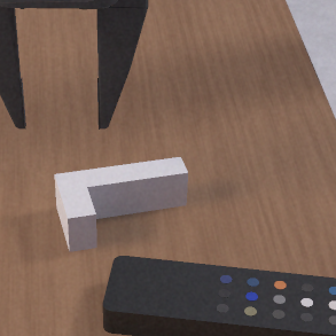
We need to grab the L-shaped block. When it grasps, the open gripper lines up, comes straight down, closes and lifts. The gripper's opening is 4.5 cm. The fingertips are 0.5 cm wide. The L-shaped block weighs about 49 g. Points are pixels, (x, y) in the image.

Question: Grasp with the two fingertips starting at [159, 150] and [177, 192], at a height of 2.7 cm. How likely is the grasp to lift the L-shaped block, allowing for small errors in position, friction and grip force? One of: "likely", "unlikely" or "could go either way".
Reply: could go either way
